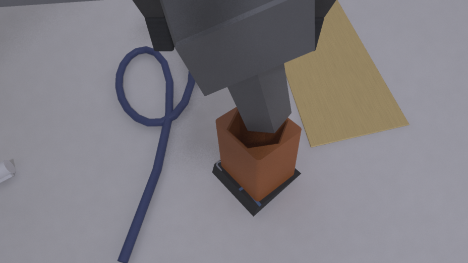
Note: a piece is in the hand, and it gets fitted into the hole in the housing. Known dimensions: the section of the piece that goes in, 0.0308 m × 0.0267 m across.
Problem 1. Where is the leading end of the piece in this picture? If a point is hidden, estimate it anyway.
(265, 111)

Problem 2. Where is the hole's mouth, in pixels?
(257, 124)

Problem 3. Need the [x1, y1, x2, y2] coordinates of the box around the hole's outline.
[229, 105, 285, 146]

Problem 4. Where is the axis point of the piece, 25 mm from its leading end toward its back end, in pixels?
(258, 89)

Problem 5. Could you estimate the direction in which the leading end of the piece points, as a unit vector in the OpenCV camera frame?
[0.22, 0.39, 0.90]

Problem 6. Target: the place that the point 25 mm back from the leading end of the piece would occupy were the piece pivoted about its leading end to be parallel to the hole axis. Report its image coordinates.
(266, 78)

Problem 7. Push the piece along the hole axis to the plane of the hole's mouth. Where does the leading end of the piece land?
(264, 118)

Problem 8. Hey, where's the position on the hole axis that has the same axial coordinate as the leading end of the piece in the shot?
(257, 118)

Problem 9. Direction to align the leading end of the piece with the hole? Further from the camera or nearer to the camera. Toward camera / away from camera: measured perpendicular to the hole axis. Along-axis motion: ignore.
nearer

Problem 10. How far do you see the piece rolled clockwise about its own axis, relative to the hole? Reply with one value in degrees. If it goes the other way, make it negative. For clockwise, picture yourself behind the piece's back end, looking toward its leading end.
23

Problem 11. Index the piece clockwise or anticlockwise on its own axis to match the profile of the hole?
anticlockwise

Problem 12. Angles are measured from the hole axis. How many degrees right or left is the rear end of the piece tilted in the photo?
9° left.

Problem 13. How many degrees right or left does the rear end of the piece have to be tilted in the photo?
9° right.

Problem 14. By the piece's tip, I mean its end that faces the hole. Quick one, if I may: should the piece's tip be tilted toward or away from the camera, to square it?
Toward

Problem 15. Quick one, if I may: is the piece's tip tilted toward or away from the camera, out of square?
Away

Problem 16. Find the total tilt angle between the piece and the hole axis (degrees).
19
